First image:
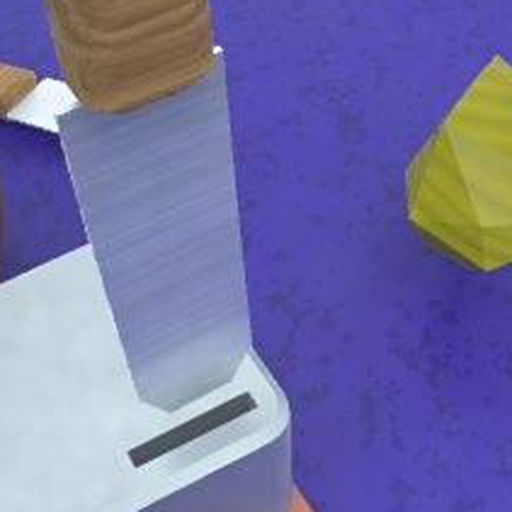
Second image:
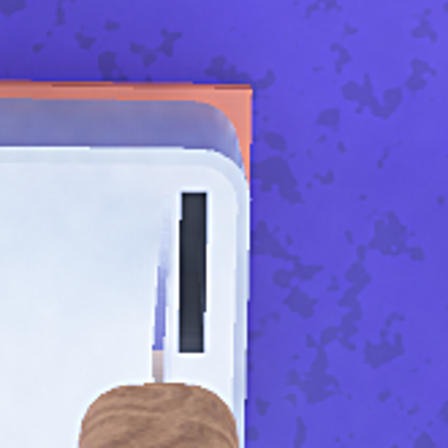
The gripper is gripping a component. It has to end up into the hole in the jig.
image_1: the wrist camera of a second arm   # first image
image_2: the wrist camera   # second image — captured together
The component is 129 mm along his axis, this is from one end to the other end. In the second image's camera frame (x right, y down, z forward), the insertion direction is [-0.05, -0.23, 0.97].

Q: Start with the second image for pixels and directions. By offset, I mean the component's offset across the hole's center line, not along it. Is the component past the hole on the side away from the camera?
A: No
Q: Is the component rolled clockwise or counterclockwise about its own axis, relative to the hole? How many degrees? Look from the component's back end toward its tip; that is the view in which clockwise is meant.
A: Counterclockwise, 1°
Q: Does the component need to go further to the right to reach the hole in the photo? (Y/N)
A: Y
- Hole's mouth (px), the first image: (192, 428)
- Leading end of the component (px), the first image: (200, 396)
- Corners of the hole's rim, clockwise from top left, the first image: (126, 451), (248, 390), (258, 406), (135, 468)
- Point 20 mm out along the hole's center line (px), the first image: (178, 359)
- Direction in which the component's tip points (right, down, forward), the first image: [-0.02, 0.52, 0.85]
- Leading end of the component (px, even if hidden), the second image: (168, 254)
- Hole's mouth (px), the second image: (192, 273)
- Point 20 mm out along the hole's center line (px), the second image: (195, 319)
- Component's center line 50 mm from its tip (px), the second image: (162, 395)
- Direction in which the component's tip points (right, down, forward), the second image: [-0.03, -0.24, 0.97]
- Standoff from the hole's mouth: 2.8 mm
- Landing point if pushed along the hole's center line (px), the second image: (168, 248)
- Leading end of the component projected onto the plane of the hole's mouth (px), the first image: (202, 405)
